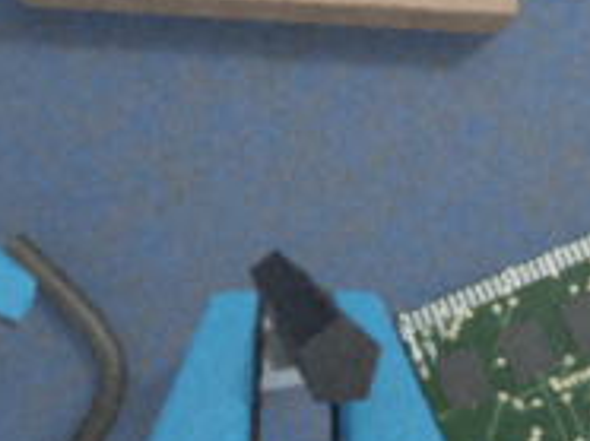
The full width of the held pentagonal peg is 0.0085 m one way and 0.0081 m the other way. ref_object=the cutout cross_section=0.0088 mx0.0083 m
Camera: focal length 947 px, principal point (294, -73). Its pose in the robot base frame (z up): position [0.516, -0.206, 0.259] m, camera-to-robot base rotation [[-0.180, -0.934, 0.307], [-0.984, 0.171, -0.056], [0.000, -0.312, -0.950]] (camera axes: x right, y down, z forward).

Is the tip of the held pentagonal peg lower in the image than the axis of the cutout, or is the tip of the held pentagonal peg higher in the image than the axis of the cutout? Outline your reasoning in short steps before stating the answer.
Tip at (275, 278), cutout at (285, 344)
Gap along the axis ≈ 9.5 mm
Pushed straight in, it lands at (276, 275)
Its miss has a component of 69.1 px toward the top of the picture
Scale that way ≈ 6.48 px/mm
Offset = 69.1 / 6.48 = 10.7 mm
Answer: Higher

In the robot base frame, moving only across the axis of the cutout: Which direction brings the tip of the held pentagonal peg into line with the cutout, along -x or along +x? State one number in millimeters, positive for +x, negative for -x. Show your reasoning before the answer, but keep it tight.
Move right ≈ 1.5 mm, along [-0.18, -0.98, 0.00]
Move toward the bottom of the picture ≈ 10.7 mm, along [-0.98, 0.18, 0.00]
x: 1.5 × -0.18 + 10.7 × -0.98 = -10.8 mm
Answer: -10.8

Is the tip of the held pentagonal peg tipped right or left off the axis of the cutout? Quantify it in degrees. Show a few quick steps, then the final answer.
Tip at (275, 278)
50 mm back along its center line: (328, 346)
If it were straight, that would be at (266, 296)
The difference has a component of 61.6 px right
At about 9.28 px/mm, that's 61.6 / 9.28 = 6.6 mm
Its rear end leans asin(6.6 / 50) = 8° that way, so its tip points left
Answer: Left, 8°

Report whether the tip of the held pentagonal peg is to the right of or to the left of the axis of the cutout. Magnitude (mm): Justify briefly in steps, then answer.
Tip at (275, 278), cutout at (285, 344)
Gap along the axis ≈ 9.5 mm
Pushed straight in, it lands at (276, 275)
Its miss has a component of 8.7 px left
Scale that way ≈ 6.02 px/mm
Offset = 8.7 / 6.02 = 1.4 mm
Answer: Left, 1.4 mm

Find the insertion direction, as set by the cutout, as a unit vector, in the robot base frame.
[0.00, 0.00, -1.00]

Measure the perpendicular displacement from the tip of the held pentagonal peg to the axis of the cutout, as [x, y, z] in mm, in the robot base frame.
[-10.8, 0.5, 0.0]

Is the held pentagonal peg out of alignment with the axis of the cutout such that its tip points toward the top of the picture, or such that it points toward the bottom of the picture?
Up

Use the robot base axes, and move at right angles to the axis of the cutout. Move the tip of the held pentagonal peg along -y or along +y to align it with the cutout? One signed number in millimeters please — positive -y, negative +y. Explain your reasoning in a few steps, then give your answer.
Move right ≈ 1.5 mm, along [-0.18, -0.98, 0.00]
Move toward the bottom of the picture ≈ 10.7 mm, along [-0.98, 0.18, 0.00]
y: 1.5 × -0.98 + 10.7 × 0.18 = 0.5 mm
Answer: -0.5
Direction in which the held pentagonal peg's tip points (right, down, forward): [-0.13, 0.21, 0.97]
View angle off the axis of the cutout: 6°
